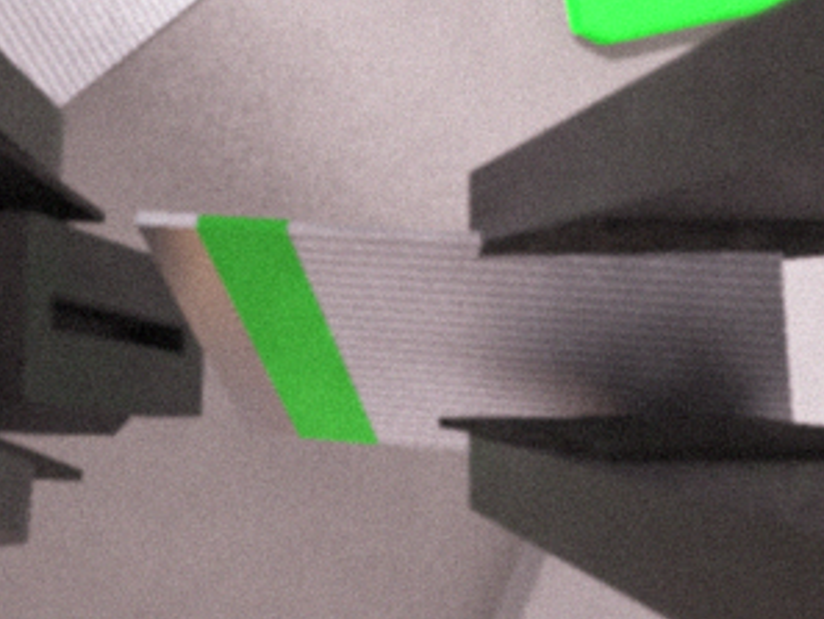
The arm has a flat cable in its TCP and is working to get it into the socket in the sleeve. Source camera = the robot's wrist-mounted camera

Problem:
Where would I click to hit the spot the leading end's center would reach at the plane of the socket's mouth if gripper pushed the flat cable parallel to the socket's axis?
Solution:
(147, 331)

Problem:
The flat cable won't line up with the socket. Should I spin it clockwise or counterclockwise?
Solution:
Spin it 27.2° counterclockwise.

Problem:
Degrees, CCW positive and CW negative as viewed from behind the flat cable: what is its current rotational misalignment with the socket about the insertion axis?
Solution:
-27.2°

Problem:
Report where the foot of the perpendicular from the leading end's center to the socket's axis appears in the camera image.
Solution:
(179, 328)

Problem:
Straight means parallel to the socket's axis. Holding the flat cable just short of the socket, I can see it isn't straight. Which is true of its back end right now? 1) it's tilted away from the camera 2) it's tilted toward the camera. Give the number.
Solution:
2

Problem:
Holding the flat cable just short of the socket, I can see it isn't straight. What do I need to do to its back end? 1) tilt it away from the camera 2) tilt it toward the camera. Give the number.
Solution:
1

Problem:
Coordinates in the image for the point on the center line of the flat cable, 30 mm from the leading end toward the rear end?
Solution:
(639, 363)

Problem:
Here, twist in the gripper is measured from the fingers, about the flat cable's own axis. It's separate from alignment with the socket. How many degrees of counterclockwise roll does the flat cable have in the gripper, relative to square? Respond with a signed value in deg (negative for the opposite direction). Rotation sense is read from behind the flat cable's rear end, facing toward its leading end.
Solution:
-31.0

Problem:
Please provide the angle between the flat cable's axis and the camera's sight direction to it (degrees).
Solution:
68.7 degrees

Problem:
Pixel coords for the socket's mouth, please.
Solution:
(127, 328)

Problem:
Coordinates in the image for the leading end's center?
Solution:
(198, 331)

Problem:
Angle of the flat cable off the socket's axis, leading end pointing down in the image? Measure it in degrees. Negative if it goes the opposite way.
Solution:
-3.8

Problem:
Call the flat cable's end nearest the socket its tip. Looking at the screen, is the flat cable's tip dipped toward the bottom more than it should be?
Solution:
No

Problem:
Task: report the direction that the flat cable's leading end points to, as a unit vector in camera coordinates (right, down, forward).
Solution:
[-0.94, -0.07, 0.34]

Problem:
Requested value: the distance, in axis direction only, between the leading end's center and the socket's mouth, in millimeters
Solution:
4 mm

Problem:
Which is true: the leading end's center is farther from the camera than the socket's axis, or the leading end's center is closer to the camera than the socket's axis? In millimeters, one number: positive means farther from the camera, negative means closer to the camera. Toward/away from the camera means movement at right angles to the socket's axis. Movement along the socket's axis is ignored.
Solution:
4

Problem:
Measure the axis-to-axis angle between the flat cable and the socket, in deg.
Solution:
6.5 degrees
